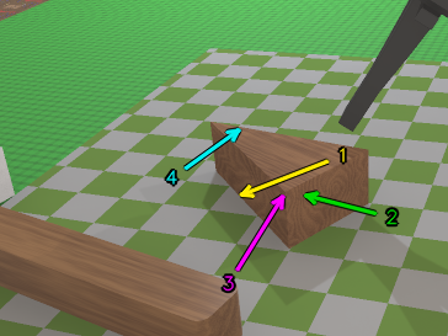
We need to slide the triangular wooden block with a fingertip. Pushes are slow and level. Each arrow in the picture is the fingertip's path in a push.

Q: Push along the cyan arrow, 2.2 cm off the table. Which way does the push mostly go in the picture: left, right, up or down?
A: right

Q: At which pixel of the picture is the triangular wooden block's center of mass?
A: (286, 179)

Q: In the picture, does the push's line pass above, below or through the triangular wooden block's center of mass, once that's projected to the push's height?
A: Above it

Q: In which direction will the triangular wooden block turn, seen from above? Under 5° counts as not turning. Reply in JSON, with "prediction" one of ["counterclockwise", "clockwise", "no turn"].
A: {"prediction": "clockwise"}
